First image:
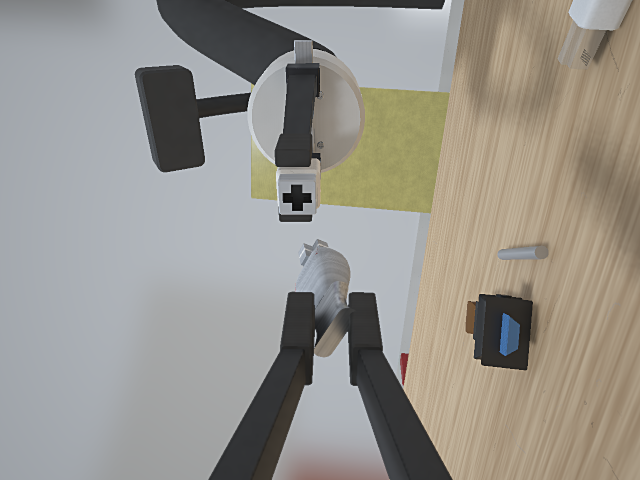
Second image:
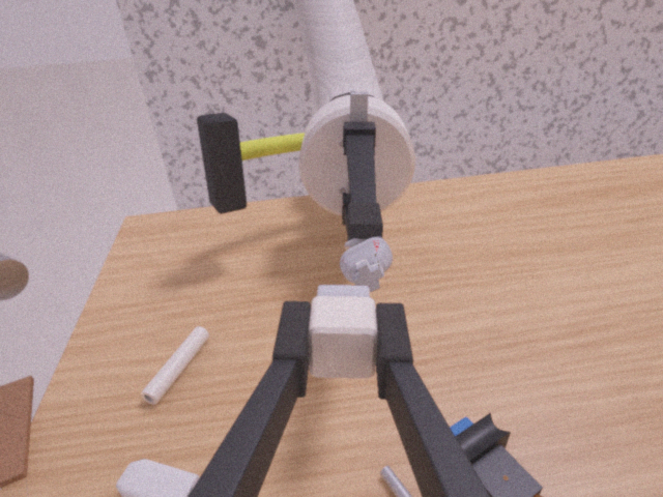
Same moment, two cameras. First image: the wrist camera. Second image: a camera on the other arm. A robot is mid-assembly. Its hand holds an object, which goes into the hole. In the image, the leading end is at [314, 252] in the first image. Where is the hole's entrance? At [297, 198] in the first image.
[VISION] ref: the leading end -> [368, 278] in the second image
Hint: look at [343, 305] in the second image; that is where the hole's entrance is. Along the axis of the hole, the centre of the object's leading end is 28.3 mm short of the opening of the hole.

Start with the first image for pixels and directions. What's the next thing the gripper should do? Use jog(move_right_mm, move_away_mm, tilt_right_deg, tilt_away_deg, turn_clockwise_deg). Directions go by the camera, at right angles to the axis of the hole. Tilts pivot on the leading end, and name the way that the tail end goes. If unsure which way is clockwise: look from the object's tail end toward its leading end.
jog(-9.5, -8.8, -9, 2, -29)
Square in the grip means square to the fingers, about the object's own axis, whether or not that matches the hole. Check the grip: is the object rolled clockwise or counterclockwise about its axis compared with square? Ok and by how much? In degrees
29° clockwise
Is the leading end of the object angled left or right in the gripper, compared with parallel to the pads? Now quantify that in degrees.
10° left
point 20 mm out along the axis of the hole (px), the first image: [293, 219]
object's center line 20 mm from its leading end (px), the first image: [322, 282]
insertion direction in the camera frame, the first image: [0.02, -0.52, 0.86]
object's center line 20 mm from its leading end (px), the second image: [366, 259]
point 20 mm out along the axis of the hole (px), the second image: [343, 272]
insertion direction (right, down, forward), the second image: [-0.03, 0.50, -0.86]
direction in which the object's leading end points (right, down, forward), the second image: [-0.02, 0.35, -0.94]
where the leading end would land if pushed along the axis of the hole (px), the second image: [371, 325]
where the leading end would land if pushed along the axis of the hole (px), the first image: [316, 218]
